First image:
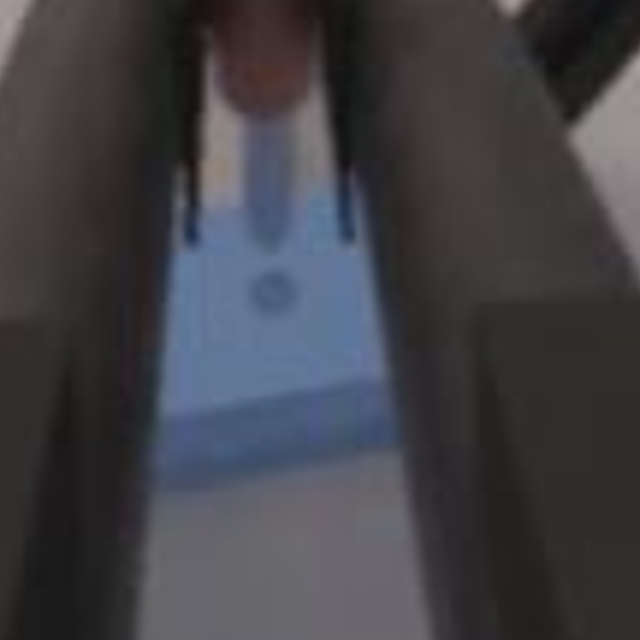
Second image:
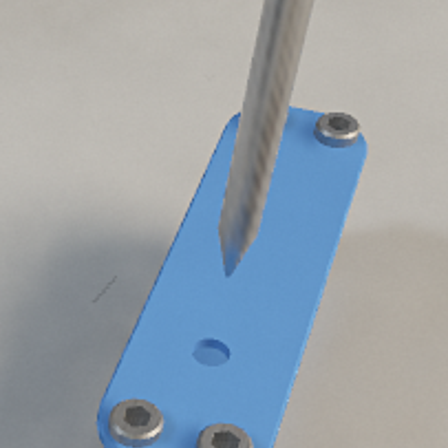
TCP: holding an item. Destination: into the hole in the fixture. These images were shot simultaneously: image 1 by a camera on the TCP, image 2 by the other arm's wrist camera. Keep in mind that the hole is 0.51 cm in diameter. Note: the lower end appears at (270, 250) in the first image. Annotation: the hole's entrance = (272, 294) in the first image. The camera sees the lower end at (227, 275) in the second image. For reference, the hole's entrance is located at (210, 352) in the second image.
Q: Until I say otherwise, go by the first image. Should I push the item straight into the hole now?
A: Yes. It's lined up and straight, so guide it straight in.
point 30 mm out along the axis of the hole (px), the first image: (268, 187)
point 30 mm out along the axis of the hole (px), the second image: (252, 162)
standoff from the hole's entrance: 13 mm
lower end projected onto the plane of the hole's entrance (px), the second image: (211, 352)
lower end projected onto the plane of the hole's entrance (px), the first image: (271, 294)
